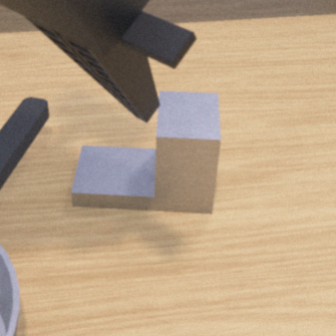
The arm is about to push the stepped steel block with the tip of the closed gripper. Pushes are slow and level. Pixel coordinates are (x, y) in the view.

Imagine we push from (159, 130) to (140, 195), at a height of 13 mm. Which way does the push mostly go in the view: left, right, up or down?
down

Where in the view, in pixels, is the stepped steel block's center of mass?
(169, 158)

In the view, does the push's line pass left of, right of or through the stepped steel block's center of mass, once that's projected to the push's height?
Left of it

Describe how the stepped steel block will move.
It slides, and turns counterclockwise by about 55° (seen from above).
